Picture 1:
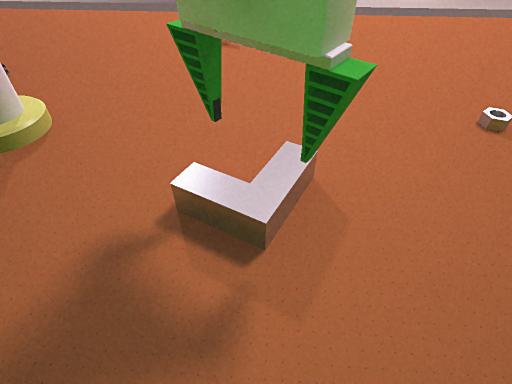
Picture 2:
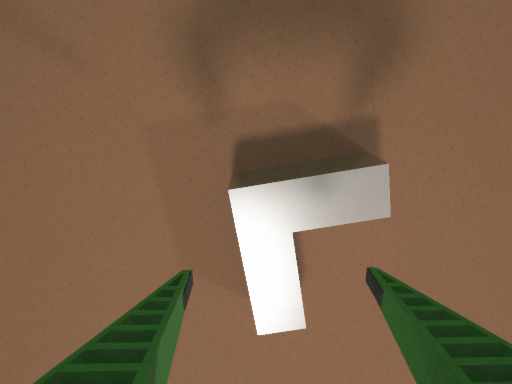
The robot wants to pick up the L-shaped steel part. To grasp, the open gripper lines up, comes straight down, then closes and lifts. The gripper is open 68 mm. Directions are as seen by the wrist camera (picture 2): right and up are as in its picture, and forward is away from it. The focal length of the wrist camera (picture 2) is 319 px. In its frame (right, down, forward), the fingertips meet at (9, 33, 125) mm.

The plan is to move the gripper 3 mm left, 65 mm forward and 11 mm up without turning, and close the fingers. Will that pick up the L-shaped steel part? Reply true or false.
true

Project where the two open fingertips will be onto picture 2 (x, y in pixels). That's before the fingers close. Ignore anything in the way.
(208, 229) and (322, 227)

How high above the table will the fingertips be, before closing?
14 mm

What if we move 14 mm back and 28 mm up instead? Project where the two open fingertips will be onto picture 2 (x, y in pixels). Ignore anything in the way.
(184, 206) and (380, 204)

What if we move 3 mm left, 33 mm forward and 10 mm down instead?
(200, 279) and (337, 278)

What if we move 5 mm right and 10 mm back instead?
(202, 284) and (390, 281)
